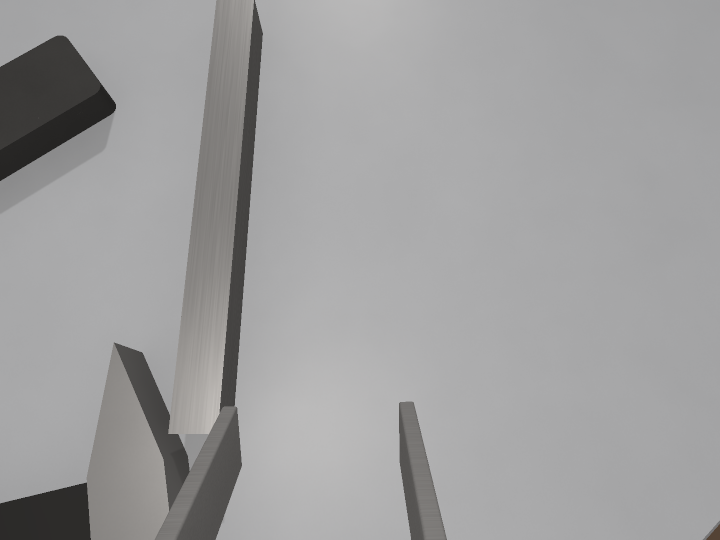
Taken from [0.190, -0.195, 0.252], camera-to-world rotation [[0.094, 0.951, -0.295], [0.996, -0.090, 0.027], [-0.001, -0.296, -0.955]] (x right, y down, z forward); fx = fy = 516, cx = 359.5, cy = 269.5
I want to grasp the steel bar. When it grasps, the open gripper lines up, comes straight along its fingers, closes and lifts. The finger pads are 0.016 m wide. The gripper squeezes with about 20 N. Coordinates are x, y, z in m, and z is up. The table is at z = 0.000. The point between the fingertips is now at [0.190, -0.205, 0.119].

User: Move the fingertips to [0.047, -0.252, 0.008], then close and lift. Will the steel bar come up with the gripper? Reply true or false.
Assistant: true

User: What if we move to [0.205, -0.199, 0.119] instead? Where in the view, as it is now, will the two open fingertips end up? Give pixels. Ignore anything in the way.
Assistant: [264, 500] and [428, 496]

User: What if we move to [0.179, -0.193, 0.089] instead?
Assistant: [298, 395] and [425, 391]
